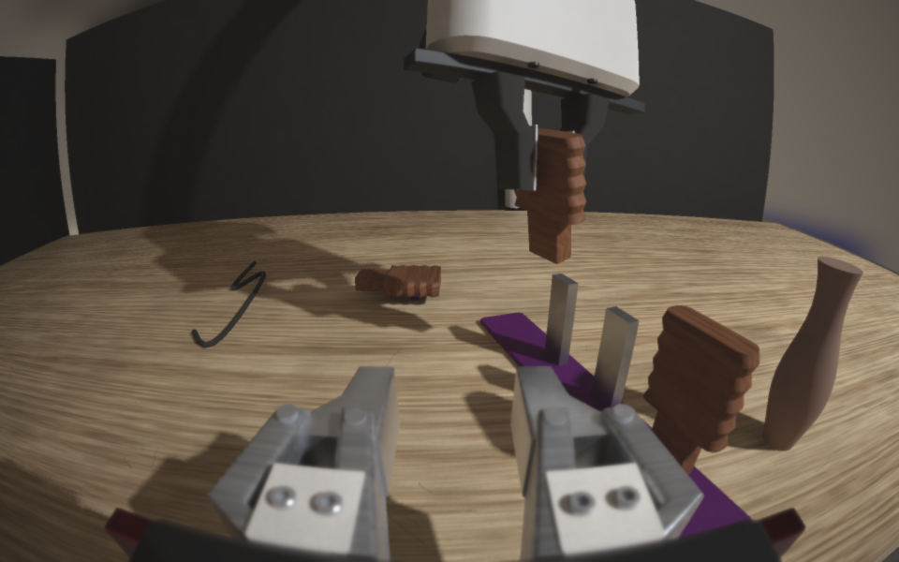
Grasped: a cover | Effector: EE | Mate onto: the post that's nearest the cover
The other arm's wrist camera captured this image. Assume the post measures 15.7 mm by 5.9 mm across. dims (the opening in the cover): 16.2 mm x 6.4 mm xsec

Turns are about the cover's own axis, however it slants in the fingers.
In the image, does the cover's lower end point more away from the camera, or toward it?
Away
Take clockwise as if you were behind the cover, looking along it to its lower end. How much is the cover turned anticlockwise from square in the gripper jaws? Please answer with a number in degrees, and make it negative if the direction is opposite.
+7
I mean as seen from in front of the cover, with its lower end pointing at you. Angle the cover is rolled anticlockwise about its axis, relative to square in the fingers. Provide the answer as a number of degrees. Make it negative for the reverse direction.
-7
